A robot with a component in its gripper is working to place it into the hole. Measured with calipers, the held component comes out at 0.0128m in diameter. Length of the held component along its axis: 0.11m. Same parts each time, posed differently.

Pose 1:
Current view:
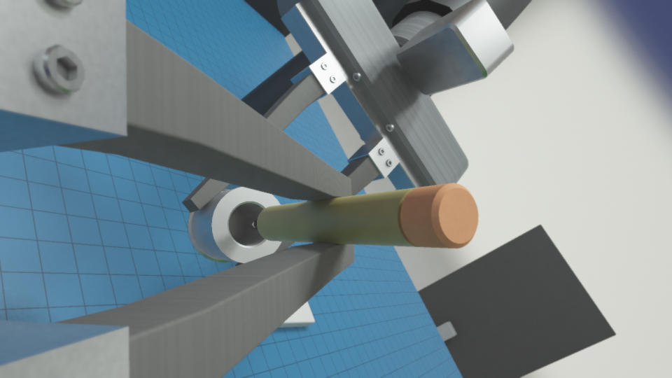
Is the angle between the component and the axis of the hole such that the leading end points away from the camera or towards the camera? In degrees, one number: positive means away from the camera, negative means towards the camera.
0

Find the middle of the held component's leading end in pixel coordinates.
(253, 224)

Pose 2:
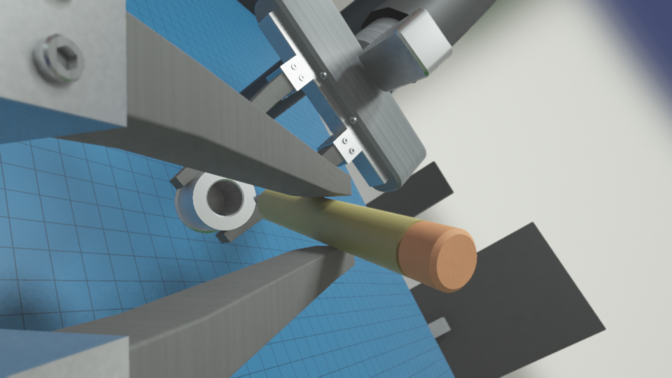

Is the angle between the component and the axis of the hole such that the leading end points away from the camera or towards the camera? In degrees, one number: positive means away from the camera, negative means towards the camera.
2

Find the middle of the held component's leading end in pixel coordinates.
(254, 198)

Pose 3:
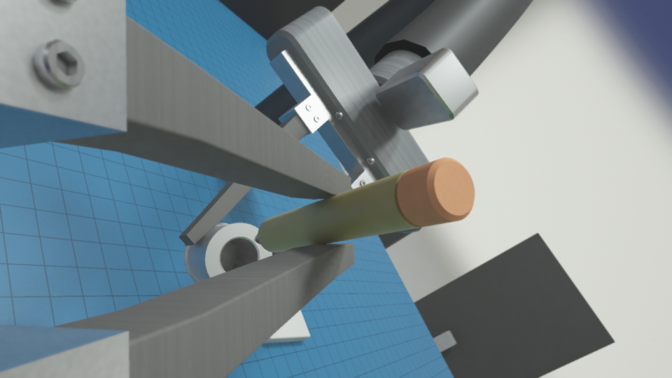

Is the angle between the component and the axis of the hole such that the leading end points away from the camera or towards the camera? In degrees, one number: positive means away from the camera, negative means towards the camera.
1

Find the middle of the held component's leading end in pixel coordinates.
(255, 239)

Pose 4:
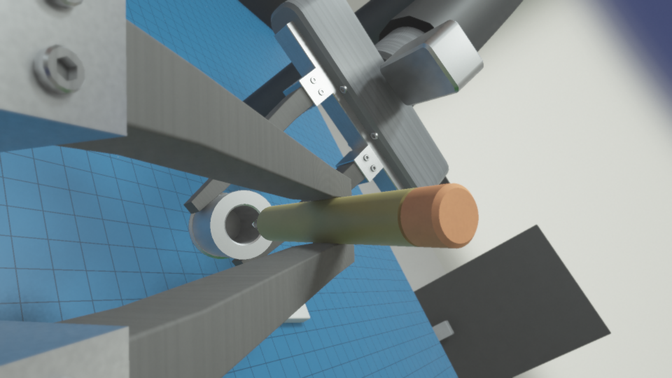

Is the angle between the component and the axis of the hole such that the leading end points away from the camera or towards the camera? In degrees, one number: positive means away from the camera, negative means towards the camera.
0

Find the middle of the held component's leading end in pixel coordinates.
(253, 224)

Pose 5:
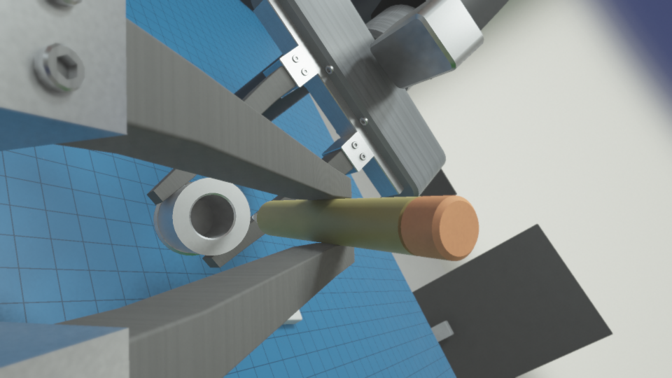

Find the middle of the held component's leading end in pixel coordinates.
(253, 217)

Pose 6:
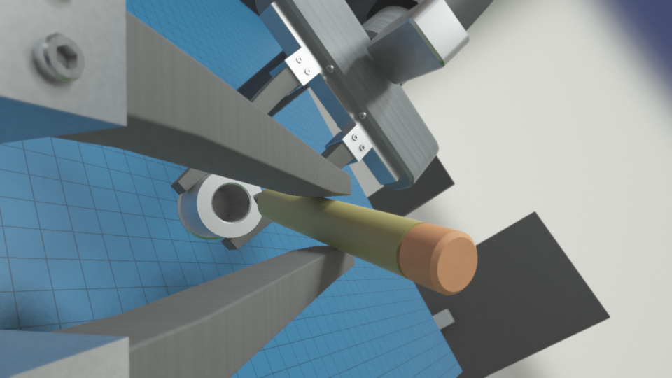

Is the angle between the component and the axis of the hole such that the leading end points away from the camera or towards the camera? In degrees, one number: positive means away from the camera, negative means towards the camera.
2

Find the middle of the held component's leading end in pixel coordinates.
(254, 196)

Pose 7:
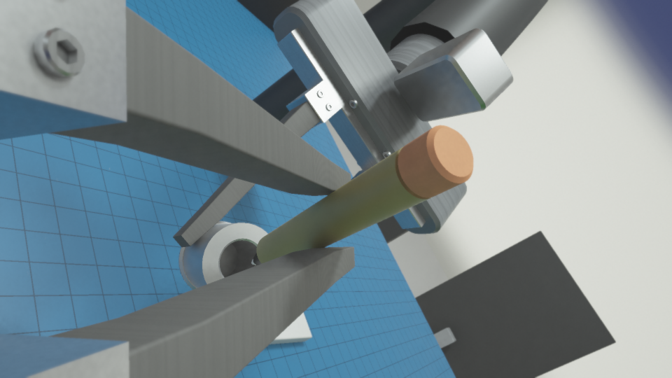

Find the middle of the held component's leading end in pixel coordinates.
(252, 262)

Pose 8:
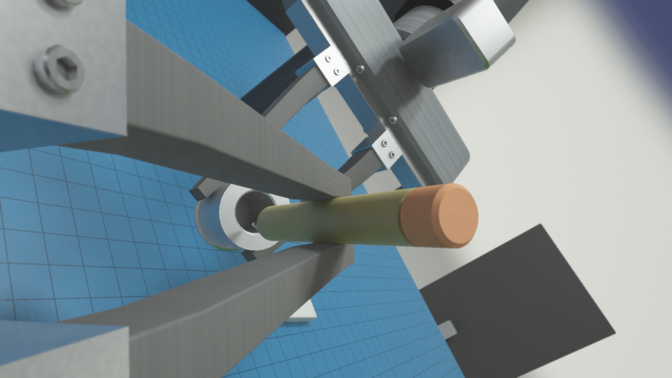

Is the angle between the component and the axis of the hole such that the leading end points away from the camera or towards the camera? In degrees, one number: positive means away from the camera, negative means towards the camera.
0

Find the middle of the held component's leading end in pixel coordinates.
(253, 224)
